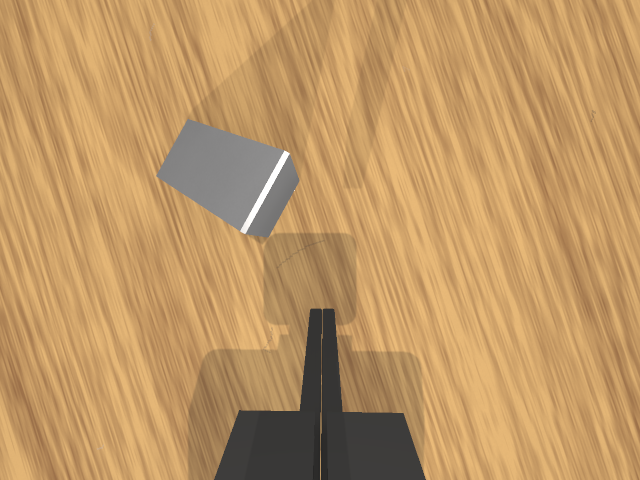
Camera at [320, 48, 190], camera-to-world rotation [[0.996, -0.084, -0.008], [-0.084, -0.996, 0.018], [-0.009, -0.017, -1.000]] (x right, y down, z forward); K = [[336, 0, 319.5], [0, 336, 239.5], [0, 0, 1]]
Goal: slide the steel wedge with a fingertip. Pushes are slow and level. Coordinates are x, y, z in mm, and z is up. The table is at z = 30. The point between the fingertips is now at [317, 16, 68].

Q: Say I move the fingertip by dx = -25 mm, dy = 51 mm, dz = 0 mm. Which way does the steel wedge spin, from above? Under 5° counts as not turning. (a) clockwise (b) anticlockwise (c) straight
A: c

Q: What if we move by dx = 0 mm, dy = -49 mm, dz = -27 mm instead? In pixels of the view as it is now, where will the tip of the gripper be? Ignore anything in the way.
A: [331, 429]

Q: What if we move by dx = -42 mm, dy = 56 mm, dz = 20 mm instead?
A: [169, 179]
